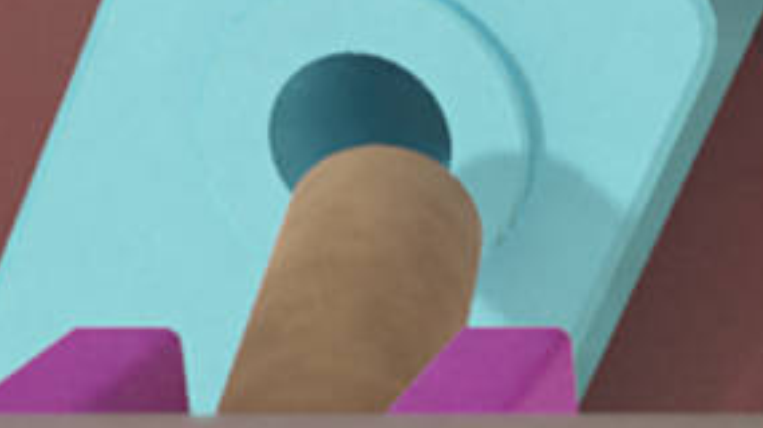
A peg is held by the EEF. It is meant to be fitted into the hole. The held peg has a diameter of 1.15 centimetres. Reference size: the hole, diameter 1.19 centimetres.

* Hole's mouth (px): [360, 142]
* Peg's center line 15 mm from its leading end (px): [357, 338]
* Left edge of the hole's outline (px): [268, 142]
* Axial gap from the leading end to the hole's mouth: 11 mm
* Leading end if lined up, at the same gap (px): [302, 185]
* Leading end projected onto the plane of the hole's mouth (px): [438, 178]
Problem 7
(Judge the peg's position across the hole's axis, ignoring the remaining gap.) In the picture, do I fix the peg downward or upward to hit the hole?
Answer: Fix it upward in the picture.
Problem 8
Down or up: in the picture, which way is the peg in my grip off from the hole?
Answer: down
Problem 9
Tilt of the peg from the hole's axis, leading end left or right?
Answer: Left
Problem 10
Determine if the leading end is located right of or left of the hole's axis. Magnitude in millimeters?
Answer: 5 mm right
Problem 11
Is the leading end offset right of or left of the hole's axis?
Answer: Right
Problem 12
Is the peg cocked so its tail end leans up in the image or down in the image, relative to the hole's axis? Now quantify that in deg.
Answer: 10 degrees down
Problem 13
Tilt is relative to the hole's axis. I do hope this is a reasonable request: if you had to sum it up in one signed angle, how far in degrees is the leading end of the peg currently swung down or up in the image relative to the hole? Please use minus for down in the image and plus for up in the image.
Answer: +10°
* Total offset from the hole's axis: 5 mm
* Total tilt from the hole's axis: 14 degrees
